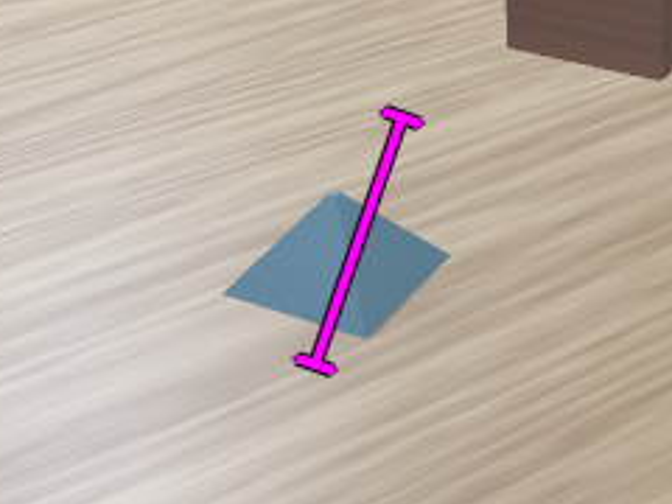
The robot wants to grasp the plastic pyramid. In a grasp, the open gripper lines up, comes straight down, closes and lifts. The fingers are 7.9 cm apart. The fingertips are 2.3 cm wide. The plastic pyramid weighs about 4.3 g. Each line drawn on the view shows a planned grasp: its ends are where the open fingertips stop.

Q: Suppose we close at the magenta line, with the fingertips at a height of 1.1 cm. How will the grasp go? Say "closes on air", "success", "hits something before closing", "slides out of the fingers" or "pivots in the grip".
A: slides out of the fingers
